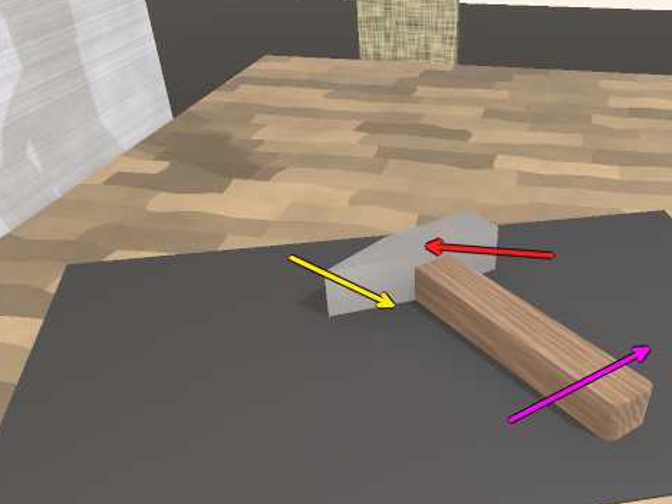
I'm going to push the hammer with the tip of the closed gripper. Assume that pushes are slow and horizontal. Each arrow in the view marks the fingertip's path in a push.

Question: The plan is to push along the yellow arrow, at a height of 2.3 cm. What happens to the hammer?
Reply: It slides, and turns counterclockwise by about 40° (seen from above).
